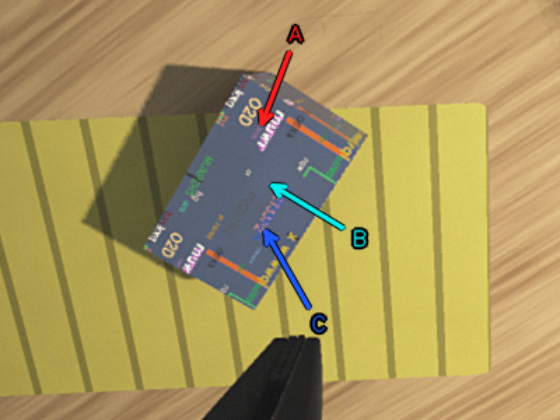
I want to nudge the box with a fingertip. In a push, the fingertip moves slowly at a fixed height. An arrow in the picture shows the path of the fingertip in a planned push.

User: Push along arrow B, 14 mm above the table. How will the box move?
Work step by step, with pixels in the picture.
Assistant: The push goes from (342, 227) to (272, 185).
In the picture, it goes mostly left.
The center of mass is at (262, 188). Projected to the push's height, it's at (267, 184).
The push's line passes through the center of mass.
Pushing left, through the center of mass, slides it with almost no turn.
Answer: It slides along with almost no turn.
